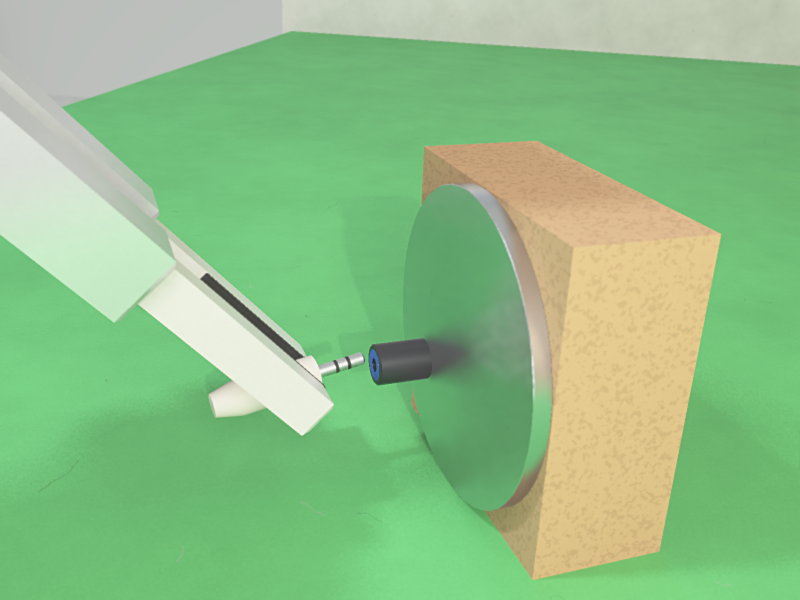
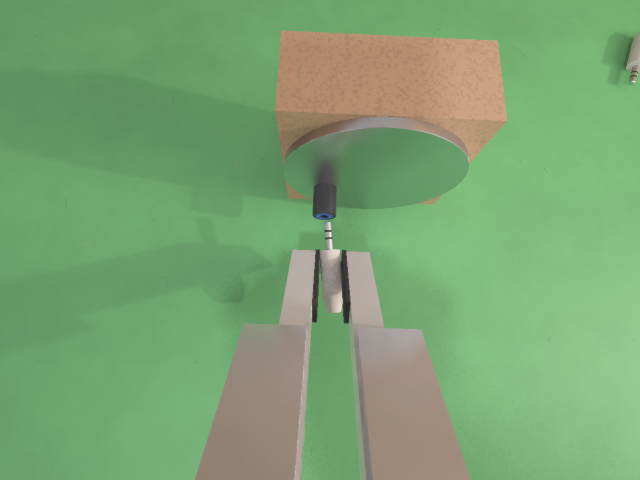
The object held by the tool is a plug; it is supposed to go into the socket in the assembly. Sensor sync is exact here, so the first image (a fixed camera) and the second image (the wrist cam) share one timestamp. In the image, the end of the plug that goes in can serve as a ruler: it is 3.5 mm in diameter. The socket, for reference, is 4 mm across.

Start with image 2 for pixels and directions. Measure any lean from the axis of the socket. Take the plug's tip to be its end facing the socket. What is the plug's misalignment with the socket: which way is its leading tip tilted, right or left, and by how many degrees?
Left, 6 degrees
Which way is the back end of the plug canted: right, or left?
It's canted right.
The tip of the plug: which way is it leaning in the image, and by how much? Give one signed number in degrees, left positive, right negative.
6°
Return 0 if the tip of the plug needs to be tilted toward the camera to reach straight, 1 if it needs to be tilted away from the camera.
1
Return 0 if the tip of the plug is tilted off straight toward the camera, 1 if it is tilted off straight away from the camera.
0
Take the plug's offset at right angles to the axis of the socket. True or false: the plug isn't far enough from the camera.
True
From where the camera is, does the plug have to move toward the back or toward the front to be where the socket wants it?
back
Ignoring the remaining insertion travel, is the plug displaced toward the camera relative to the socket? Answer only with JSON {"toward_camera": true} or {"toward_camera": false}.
{"toward_camera": true}
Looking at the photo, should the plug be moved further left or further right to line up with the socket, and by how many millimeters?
Further left, 2 mm
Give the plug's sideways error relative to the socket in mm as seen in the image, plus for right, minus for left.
+2 mm
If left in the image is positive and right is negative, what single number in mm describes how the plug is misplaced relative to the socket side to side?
-2 mm
